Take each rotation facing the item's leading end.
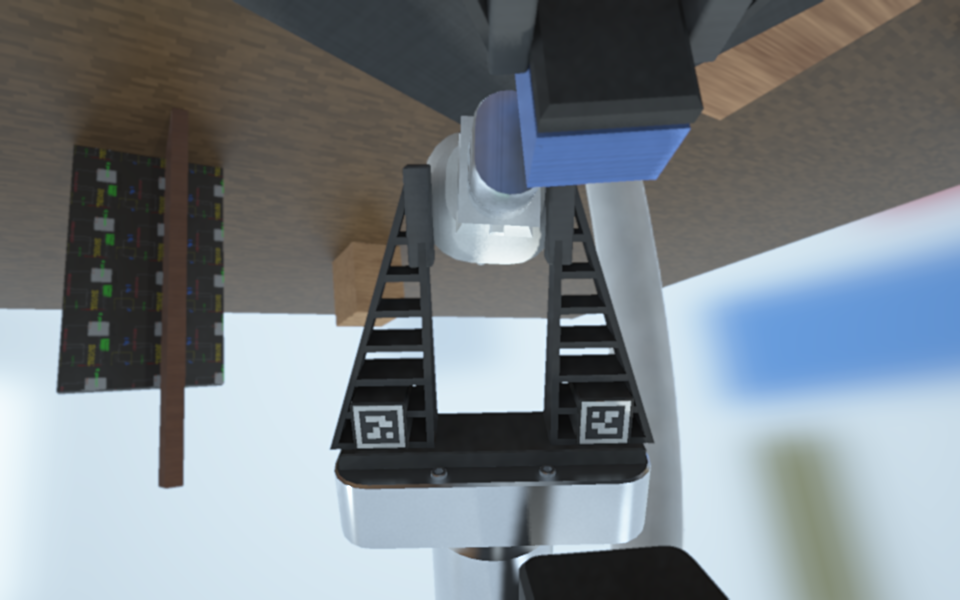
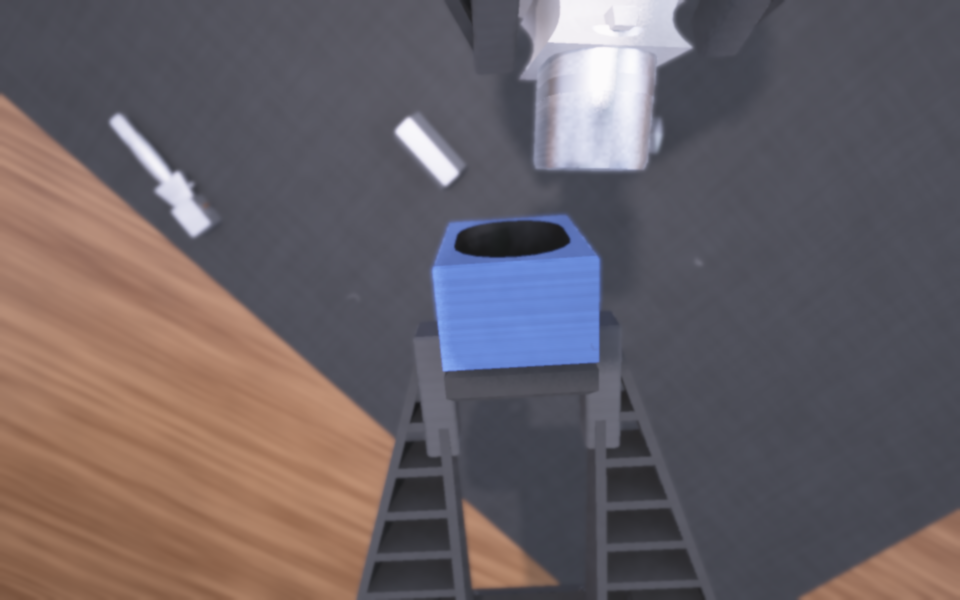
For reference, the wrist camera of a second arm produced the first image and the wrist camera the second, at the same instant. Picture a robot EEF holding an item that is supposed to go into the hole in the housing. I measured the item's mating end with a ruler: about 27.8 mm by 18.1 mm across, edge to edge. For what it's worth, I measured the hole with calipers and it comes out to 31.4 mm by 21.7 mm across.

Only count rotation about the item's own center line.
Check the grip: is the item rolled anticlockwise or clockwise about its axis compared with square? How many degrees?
Clockwise, 3 degrees
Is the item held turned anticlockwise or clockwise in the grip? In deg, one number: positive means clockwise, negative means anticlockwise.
3
